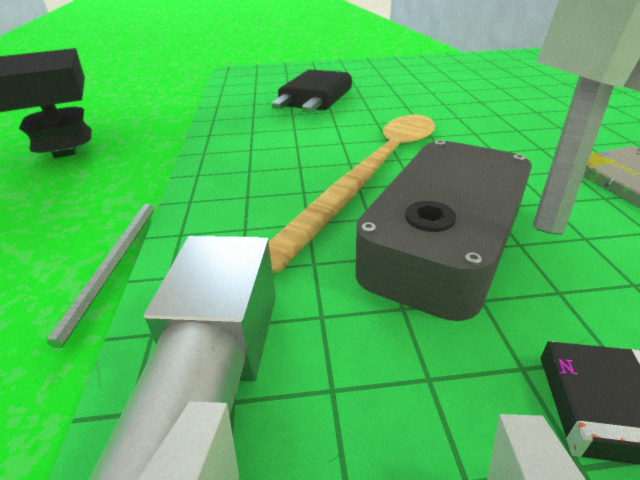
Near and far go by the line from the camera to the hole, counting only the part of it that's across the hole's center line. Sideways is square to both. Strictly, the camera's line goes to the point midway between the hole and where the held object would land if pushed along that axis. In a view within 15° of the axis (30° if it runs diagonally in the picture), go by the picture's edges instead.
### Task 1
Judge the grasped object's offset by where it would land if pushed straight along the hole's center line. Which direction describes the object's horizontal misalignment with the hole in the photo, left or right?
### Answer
Right
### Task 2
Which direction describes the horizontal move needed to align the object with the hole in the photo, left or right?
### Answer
Left
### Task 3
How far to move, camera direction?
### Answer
2 mm away from the camera.
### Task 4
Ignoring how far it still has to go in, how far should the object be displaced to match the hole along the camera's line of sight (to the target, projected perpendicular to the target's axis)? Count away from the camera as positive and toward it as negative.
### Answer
+2 mm
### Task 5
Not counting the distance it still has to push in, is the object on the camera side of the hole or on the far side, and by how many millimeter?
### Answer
On the camera side, 2 mm.
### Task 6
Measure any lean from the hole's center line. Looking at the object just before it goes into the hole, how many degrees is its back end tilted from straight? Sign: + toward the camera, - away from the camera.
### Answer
-22°
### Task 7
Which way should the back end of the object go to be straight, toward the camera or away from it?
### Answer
Toward the camera, by 22°.
